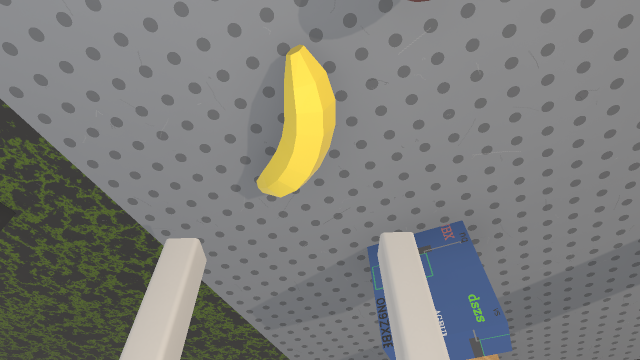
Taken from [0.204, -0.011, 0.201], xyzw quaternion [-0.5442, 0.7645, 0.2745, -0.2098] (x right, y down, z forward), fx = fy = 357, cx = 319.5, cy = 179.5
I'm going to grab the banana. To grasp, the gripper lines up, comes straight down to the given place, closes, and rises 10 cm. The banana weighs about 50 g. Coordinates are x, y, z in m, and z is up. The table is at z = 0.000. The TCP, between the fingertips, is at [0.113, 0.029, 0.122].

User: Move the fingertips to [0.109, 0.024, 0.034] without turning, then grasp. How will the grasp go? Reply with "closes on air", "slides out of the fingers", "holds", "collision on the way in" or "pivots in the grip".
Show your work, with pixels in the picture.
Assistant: Open fingertips: [250, 122] and [364, 119]
Their height above the table: 0.034 m
Way in: clear.
Between the pads: nothing. They close 0.008 m short of it.
Answer: closes on air
